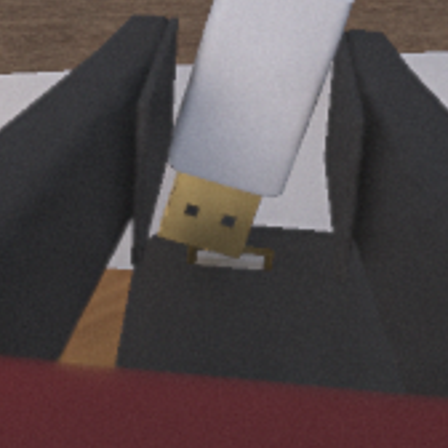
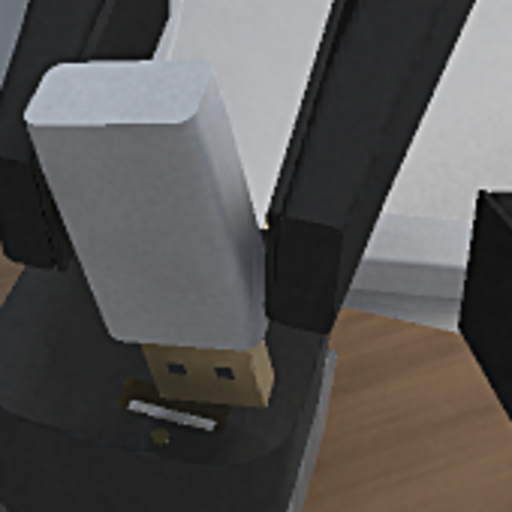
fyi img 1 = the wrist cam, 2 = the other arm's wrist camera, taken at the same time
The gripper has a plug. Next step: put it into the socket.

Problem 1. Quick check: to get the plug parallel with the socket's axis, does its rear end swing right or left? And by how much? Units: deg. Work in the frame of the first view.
14° left
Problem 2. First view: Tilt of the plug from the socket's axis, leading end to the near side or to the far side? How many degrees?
8° to the near side
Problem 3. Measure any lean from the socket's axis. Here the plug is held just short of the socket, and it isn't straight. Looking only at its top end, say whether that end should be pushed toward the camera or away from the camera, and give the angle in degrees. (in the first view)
Toward the camera, 8°
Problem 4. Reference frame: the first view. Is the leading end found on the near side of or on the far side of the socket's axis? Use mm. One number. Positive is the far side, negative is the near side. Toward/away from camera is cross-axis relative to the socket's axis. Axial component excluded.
-1
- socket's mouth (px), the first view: (230, 256)
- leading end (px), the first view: (199, 240)
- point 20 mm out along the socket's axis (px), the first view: (237, 143)
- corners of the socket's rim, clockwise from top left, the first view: (189, 241), (273, 249), (272, 270), (186, 263)
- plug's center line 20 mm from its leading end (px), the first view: (241, 120)
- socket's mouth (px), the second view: (173, 404)
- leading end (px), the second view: (217, 387)
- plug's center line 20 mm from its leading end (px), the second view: (174, 261)
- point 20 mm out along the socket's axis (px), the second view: (180, 269)
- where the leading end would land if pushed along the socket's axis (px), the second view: (215, 408)
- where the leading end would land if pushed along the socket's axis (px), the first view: (198, 258)
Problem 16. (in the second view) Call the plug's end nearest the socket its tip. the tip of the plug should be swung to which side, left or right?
left
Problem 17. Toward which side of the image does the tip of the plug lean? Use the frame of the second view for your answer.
Right
